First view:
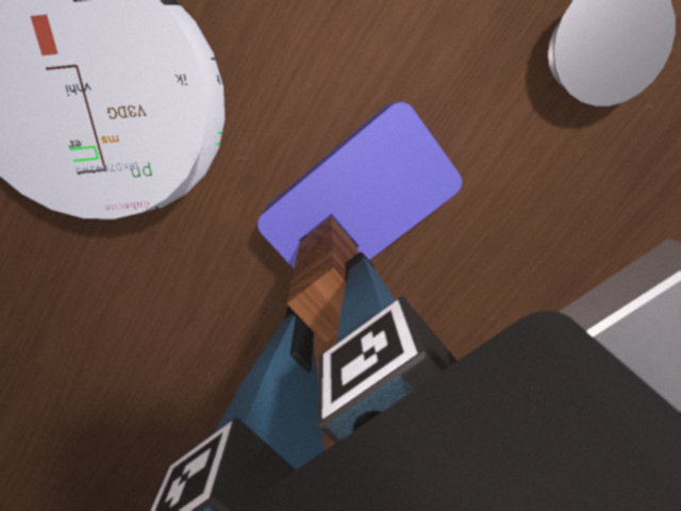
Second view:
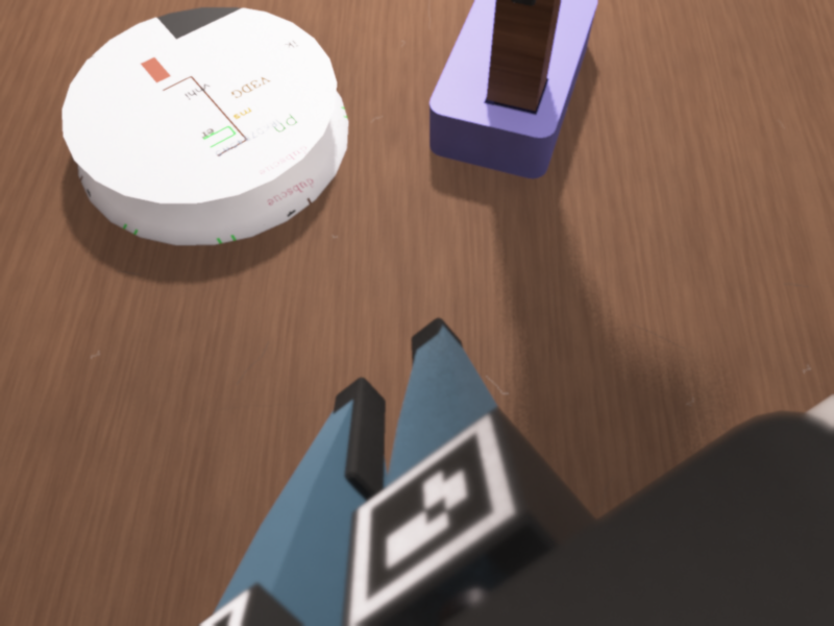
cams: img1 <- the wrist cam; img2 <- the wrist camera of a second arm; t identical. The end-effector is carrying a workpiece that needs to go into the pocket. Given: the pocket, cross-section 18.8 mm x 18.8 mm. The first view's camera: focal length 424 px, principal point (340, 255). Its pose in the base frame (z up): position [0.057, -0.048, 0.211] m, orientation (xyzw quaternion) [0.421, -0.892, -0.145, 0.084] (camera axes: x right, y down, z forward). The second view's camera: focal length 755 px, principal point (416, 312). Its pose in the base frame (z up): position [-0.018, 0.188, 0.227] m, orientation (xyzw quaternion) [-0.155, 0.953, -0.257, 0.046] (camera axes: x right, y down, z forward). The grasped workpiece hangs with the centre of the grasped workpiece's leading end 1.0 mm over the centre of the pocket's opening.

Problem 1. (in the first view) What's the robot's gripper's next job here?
It's lined up and straight, so guide it straight in.
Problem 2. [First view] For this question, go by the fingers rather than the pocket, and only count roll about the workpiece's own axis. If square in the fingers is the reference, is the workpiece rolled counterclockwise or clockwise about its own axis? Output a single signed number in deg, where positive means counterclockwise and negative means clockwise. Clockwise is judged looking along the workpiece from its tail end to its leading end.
0
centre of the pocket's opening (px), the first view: (328, 243)
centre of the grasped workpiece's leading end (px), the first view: (328, 244)
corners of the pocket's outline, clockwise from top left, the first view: (297, 240), (331, 213), (359, 246), (326, 271)
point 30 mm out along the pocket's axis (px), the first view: (328, 268)
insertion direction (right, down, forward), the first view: [-0.03, -0.33, 0.94]
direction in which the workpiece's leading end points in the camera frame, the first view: [-0.03, -0.33, 0.94]
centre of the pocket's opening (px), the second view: (516, 90)
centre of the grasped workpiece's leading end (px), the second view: (517, 88)
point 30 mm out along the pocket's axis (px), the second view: (526, 19)
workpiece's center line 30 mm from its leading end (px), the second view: (527, 16)
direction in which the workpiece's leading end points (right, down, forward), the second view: [0.01, 0.50, 0.86]
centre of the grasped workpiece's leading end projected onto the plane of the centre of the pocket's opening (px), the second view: (516, 90)
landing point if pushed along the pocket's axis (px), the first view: (328, 243)
